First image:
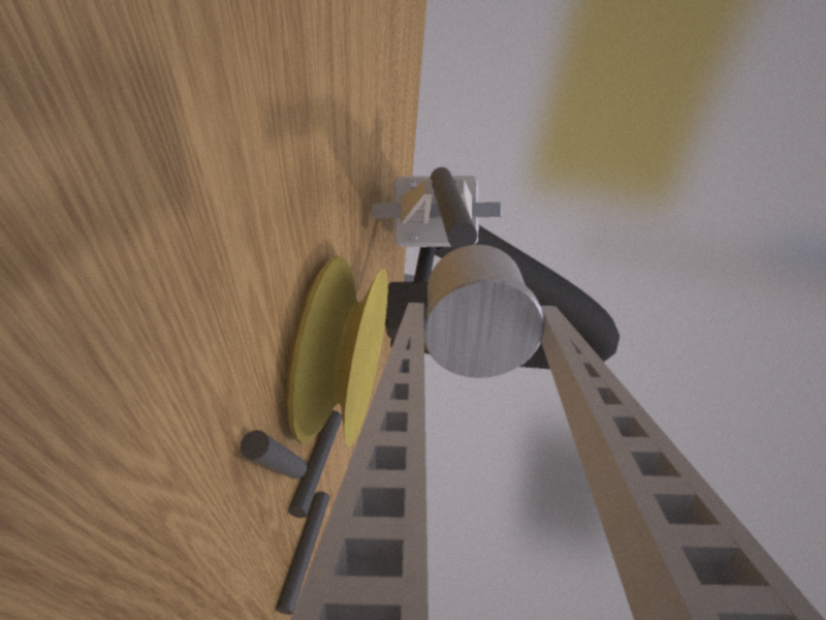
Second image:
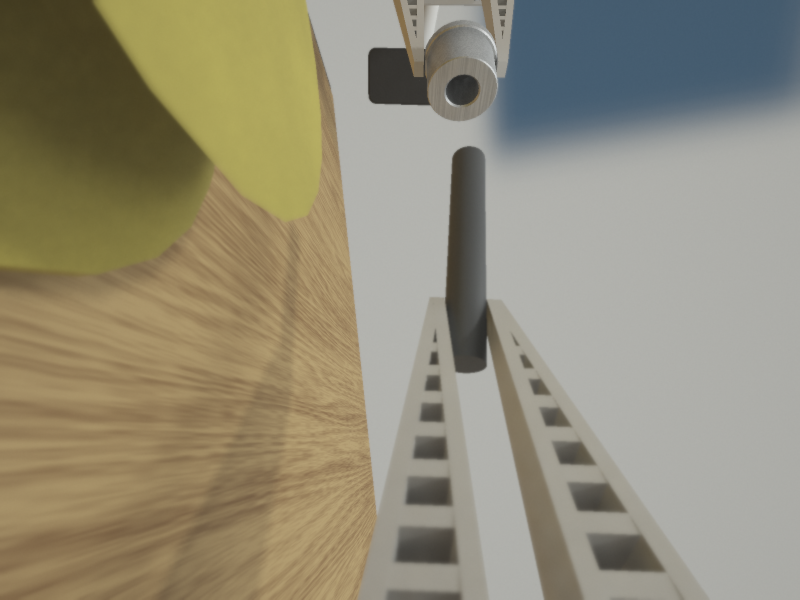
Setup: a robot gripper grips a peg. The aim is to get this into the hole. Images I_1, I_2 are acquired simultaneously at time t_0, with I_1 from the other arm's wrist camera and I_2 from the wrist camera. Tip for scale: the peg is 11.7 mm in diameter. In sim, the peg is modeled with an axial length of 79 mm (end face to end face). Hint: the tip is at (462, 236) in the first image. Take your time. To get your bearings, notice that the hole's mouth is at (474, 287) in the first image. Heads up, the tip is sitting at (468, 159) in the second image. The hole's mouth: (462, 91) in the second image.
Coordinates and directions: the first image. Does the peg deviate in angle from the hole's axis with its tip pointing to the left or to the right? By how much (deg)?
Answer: right, 3.9°
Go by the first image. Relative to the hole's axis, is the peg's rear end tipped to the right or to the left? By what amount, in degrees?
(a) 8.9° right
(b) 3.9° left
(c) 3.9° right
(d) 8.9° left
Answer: b
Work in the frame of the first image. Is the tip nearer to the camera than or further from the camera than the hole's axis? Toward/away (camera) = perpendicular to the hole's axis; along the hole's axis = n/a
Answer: further
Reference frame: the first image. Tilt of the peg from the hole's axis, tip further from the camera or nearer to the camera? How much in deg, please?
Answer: further, 1.0°
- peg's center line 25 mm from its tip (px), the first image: (454, 213)
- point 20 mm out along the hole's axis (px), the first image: (468, 258)
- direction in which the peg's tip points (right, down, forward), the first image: [0.05, 0.54, -0.84]
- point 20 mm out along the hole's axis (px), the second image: (464, 122)
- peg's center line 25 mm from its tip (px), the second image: (467, 212)
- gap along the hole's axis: 42.9 mm
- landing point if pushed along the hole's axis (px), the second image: (462, 87)
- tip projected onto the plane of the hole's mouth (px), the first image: (473, 292)
